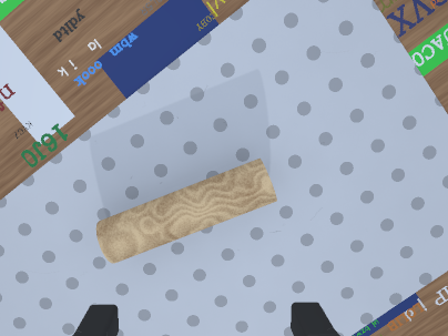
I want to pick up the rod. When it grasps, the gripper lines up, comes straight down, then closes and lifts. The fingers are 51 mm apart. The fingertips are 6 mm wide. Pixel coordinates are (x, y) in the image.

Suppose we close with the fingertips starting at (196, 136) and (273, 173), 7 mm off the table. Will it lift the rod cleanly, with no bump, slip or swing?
No.
